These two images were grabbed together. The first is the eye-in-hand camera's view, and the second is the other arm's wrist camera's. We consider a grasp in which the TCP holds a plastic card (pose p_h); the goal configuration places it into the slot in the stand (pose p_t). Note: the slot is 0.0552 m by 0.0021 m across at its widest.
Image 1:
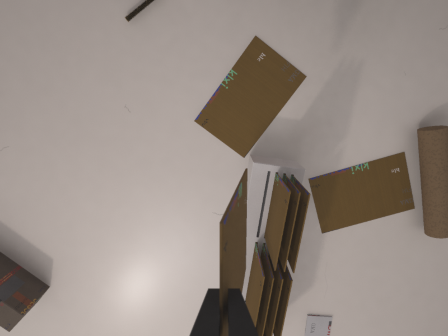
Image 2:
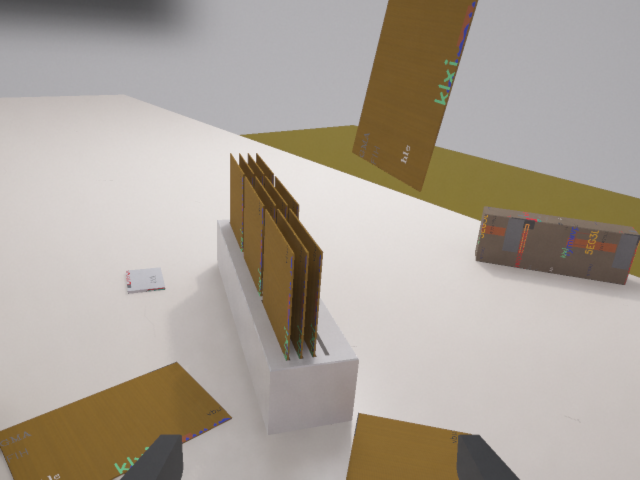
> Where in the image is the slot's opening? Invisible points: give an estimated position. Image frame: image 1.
x=263, y=205
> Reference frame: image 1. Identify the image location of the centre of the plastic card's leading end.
x=245, y=219
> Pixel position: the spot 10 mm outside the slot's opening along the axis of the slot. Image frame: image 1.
x=264, y=209
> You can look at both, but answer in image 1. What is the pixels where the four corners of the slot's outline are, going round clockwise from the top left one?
x=267, y=171, x=270, y=171, x=258, y=237, x=256, y=236
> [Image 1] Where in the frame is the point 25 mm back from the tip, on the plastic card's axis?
x=241, y=236
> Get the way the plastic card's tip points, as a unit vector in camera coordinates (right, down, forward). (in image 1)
[0.14, -0.15, 0.98]
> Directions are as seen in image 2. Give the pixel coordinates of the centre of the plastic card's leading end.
x=382, y=170
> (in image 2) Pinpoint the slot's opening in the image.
x=310, y=323
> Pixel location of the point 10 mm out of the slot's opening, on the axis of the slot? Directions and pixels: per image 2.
x=311, y=305
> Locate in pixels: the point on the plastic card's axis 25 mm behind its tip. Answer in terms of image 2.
x=398, y=111
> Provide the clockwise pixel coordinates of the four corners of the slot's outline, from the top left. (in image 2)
x=294, y=297, x=298, y=296, x=329, y=354, x=325, y=355
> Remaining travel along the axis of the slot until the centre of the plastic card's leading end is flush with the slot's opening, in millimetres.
82.8 mm
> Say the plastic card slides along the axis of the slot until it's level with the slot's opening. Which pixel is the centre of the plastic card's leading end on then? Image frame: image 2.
x=363, y=336
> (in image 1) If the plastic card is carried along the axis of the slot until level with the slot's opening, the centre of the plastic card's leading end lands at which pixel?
x=239, y=180
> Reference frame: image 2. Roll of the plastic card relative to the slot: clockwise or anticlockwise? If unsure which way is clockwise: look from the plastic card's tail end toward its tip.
Anticlockwise
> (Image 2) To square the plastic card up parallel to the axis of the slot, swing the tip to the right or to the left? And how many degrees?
8° right
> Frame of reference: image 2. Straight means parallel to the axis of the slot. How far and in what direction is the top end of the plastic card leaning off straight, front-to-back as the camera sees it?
2° away from the camera
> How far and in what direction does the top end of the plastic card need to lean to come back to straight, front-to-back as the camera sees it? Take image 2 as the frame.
2° toward the camera
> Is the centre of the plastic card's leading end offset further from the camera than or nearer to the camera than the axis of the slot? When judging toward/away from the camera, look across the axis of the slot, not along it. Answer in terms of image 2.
Nearer
